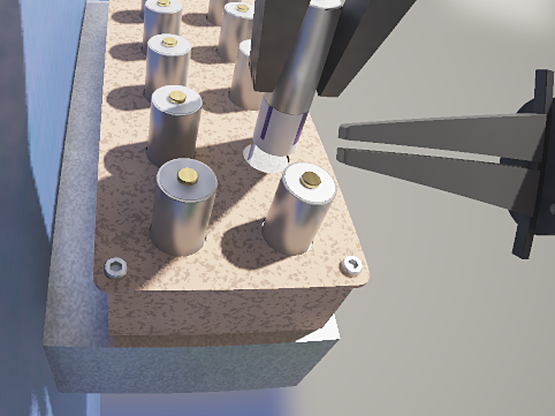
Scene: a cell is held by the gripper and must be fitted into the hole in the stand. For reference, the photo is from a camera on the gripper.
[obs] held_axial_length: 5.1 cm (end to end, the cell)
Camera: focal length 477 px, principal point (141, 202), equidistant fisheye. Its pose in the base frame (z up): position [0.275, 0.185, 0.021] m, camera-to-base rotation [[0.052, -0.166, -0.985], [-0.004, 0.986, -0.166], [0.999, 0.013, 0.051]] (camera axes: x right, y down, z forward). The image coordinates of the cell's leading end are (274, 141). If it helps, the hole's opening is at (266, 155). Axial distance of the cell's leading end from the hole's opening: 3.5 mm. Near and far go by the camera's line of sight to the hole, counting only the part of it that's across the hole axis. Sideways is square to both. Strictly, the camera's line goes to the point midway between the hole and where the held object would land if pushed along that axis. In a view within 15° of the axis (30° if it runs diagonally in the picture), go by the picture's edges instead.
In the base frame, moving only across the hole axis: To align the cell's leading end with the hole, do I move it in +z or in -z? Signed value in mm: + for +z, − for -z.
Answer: -2.4

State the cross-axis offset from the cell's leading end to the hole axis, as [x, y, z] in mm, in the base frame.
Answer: [1.4, 2.4, -2.4]

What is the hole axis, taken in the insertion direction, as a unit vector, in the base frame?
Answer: [-0.85, 0.52, 0.00]

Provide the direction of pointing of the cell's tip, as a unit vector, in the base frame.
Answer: [-0.85, 0.52, 0.00]

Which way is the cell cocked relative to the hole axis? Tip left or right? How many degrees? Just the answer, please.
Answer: 0°

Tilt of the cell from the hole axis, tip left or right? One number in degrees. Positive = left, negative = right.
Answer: 0

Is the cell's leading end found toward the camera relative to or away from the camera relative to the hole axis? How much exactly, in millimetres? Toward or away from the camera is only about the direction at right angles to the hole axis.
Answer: 3.5 mm away

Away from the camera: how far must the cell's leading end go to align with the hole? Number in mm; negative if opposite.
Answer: -3.5
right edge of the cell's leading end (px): (295, 148)
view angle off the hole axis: 49°
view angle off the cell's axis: 51°
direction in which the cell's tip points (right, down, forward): [-0.05, 0.65, 0.76]
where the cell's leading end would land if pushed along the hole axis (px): (271, 149)
